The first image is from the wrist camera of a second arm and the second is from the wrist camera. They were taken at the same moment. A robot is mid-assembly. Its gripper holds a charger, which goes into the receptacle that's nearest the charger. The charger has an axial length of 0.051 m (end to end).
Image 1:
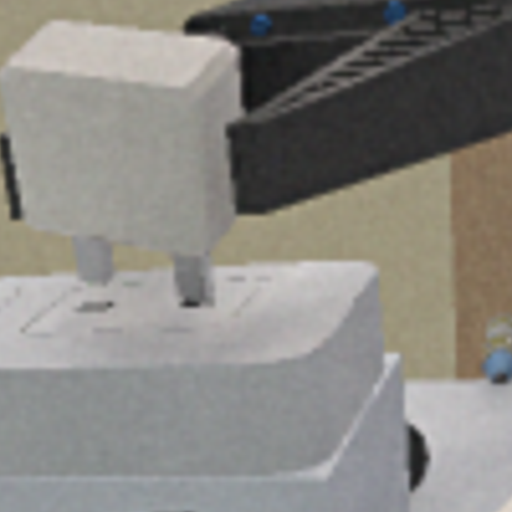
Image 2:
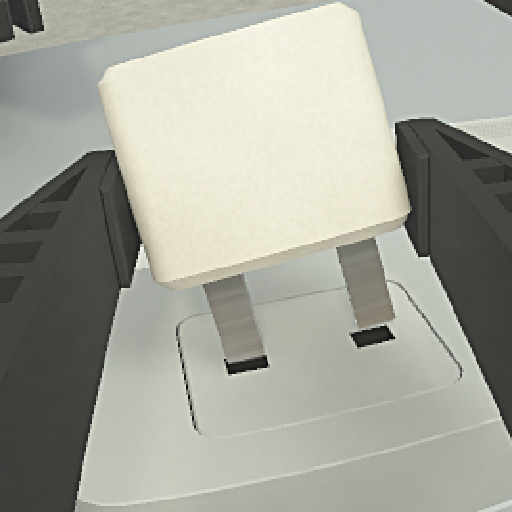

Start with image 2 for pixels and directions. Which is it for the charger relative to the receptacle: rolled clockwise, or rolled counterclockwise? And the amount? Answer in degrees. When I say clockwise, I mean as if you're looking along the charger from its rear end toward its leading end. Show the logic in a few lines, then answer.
Across its leading end, its midline runs from (229, 362) to (394, 317)
Matched to the receptacle, that would run from (229, 366) to (391, 313)
So it's rolled about 9° clockwise
=> 9° clockwise

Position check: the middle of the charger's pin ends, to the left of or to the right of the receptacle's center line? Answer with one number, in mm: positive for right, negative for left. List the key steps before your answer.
Leading end at (312, 340), receptacle at (310, 349)
Gap along the axis ≈ 3.0 mm
Pushed straight in, it lands at (313, 354)
Its miss has a component of 2.1 px right
Scale that way ≈ 5.97 px/mm
Offset = 2.1 / 5.97 = 0.4 mm
=> 0.4

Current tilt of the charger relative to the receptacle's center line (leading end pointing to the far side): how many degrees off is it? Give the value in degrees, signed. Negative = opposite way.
-16
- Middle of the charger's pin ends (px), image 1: (146, 288)
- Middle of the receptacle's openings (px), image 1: (146, 304)
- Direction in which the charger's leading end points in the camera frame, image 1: [0.13, 0.74, 0.67]
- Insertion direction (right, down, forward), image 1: [0.14, 0.92, 0.38]
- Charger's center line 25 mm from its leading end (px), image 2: (270, 197)
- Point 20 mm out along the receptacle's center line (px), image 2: (302, 247)
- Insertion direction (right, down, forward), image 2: [0.08, 0.94, 0.33]
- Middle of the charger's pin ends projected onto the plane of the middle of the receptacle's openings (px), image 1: (148, 302)
